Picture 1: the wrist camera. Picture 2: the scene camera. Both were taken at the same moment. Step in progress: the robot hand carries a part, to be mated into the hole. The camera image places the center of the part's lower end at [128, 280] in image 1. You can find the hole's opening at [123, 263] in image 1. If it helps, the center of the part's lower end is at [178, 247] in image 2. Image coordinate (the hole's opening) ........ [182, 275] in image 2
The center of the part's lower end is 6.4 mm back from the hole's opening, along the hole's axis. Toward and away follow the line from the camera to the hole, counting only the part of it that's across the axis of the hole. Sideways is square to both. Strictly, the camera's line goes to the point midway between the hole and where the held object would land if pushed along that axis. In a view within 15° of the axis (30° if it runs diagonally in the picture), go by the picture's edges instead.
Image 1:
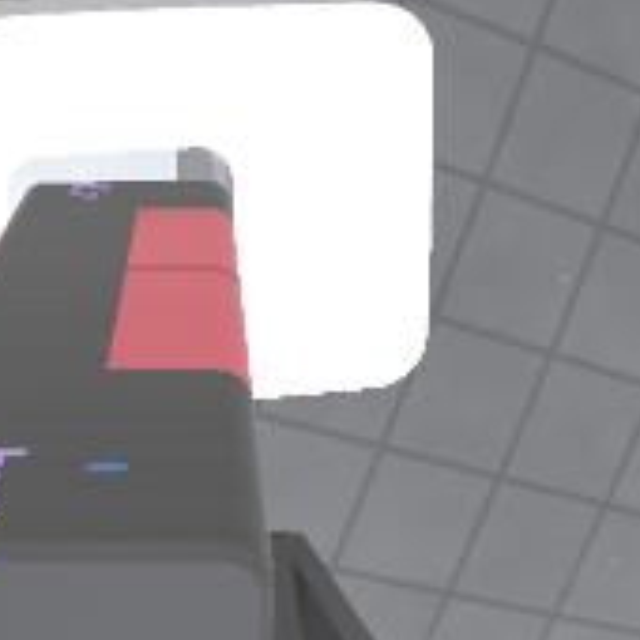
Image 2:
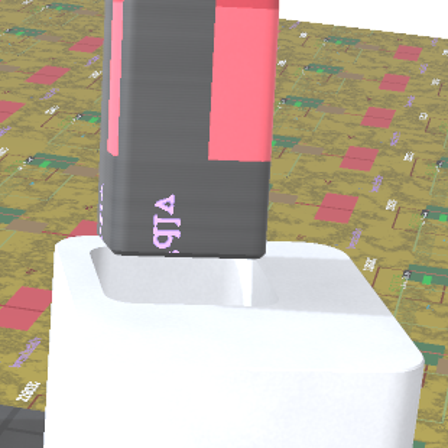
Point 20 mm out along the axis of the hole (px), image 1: [140, 295]
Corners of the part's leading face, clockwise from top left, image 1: [29, 187], [225, 186], [223, 370], [36, 370]
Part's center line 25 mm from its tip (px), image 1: [119, 327]
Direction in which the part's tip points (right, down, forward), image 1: [0.00, -0.34, 0.94]
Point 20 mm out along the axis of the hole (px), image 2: [189, 188]
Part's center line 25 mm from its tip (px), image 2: [184, 133]
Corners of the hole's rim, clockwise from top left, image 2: [86, 245], [250, 250], [284, 306], [106, 302]
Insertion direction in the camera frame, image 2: [-0.08, 0.91, 0.40]
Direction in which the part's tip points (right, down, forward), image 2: [-0.05, 0.97, 0.22]
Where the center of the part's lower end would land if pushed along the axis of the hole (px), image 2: [176, 275]
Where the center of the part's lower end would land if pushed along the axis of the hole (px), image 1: [123, 270]
